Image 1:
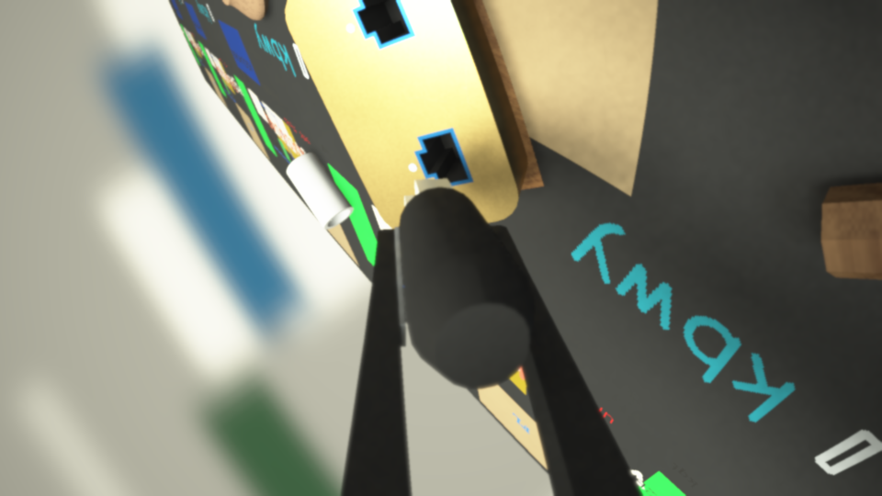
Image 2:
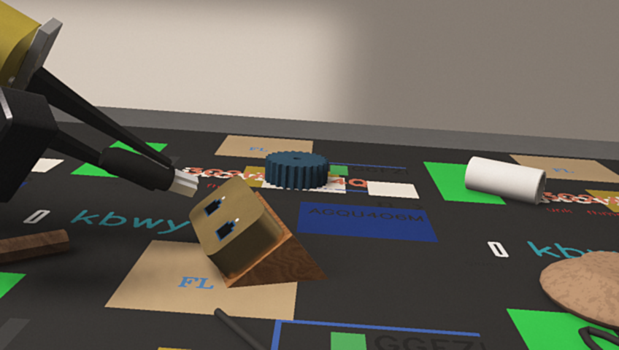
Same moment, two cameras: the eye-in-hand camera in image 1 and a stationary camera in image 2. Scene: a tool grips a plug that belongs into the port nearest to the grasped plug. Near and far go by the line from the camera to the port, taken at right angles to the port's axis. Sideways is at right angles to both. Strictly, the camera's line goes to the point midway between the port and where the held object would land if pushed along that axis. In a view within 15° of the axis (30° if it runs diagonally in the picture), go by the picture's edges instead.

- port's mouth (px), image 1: (445, 159)
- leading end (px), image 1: (431, 206)
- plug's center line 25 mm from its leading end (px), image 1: (446, 248)
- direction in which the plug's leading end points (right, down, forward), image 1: [-0.11, -0.37, 0.92]
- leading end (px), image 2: (193, 186)
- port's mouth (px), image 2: (211, 207)
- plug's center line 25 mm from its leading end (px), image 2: (152, 173)
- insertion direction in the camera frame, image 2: [0.54, 0.73, 0.42]
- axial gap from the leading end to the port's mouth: 1.56 cm
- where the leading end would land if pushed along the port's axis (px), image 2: (210, 206)
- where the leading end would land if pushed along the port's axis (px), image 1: (451, 171)

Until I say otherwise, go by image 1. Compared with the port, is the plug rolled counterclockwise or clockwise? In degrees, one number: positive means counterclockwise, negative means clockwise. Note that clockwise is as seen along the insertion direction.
-20.3

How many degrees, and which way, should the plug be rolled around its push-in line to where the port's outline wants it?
20.3° counterclockwise.

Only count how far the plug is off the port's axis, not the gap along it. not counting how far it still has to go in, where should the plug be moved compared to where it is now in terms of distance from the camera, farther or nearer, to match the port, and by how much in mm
nearer, 2.1 mm

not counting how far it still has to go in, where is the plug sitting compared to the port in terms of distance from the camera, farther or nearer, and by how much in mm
farther, 2.1 mm

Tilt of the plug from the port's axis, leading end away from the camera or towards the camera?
away

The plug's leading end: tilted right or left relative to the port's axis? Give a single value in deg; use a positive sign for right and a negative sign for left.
-11.8

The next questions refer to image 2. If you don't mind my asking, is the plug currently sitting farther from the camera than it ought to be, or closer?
farther

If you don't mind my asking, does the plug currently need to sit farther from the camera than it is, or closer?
closer
